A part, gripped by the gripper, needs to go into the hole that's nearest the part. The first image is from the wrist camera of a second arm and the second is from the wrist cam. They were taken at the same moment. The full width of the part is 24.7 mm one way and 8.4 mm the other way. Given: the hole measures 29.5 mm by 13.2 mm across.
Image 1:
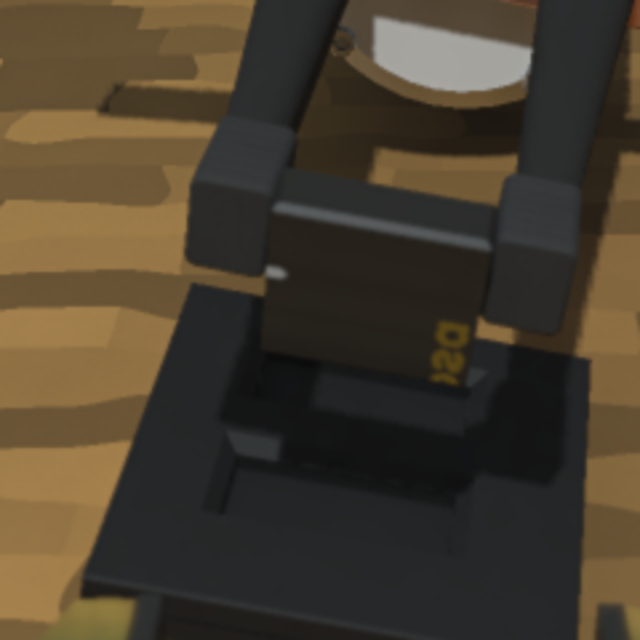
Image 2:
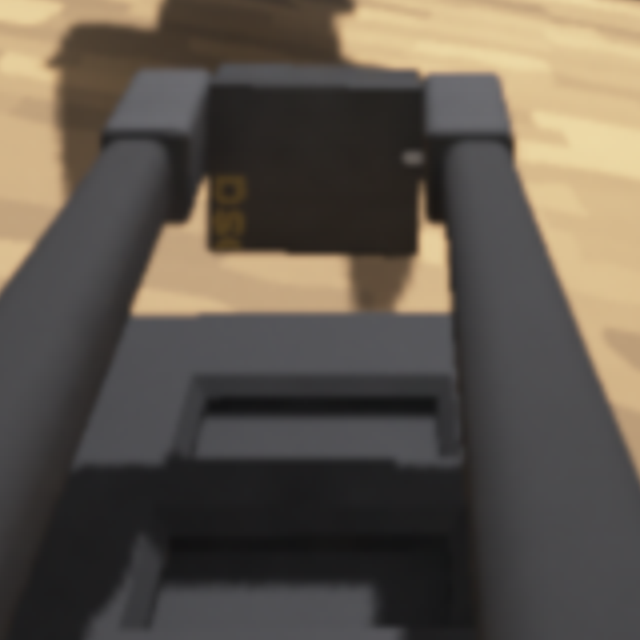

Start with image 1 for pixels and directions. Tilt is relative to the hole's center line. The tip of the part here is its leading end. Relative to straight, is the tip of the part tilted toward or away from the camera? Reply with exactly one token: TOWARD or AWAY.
AWAY
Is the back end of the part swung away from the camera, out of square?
No
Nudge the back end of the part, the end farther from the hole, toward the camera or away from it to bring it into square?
Away from it
